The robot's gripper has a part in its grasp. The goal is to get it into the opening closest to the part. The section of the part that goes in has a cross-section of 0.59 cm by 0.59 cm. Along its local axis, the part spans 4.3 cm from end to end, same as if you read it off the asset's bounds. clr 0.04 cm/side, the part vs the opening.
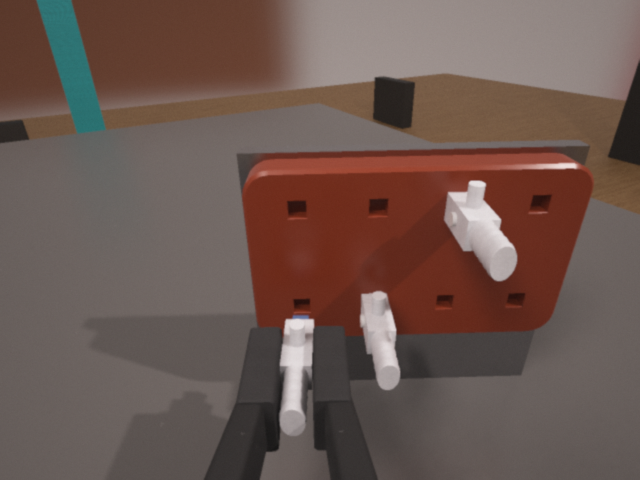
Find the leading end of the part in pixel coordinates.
(301, 321)

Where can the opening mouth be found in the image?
(302, 306)

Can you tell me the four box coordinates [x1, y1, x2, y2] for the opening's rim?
[293, 299, 310, 312]

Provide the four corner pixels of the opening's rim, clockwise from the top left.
(293, 299), (309, 299), (310, 312), (294, 312)

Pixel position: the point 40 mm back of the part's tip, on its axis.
(293, 412)

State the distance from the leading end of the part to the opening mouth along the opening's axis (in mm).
12.9 mm

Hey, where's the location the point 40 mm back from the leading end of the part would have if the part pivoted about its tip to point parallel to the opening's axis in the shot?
(297, 413)

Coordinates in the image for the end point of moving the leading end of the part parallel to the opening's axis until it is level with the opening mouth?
(301, 300)

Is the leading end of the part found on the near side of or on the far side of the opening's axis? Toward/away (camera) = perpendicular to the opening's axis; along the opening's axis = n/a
Near side

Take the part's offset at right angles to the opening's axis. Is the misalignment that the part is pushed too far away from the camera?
No

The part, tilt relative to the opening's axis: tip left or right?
Right

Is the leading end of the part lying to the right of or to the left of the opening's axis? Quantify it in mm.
Left, 0.1 mm

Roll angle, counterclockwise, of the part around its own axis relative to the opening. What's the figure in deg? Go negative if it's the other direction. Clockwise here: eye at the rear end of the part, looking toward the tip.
-1

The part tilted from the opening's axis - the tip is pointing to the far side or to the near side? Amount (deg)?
0°

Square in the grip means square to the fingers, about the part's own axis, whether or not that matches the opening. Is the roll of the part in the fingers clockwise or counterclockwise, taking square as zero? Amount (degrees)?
0°

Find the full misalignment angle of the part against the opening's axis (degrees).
2°
